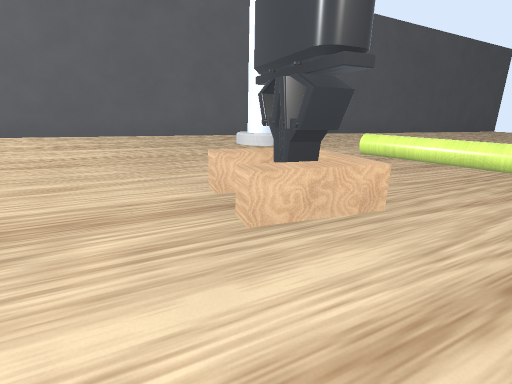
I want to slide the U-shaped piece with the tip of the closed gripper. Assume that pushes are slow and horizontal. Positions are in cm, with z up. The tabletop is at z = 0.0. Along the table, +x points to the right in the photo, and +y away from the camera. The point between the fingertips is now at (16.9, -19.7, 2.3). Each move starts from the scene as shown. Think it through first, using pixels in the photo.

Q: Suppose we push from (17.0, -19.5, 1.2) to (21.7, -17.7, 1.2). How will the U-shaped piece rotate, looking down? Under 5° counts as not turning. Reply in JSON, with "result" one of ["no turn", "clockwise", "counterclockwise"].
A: Center of mass: (297, 176)
Path: (295, 178) to (355, 174)
Looking along the push, its line passes 0.1 cm left of the center of mass.
That leaves almost no lever to turn it.
Answer: {"result": "no turn"}

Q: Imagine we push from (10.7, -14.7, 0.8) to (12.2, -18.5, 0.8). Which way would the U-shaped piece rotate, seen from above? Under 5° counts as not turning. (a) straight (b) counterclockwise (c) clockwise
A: Center of mass: (297, 176)
Path: (213, 169) to (227, 180)
Looking along the push, its line passes 4.1 cm right of the center of mass.
Pushing on the right turns it counterclockwise.
Answer: b

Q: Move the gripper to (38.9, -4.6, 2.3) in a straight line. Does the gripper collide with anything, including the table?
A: Path of the gripper's tip: (295, 163) to (465, 146)
Height above the table: 2.3 cm to 2.3 cm
After 0.9 cm, a finger hits the U-shaped piece at (320, 162).
Answer: Yes
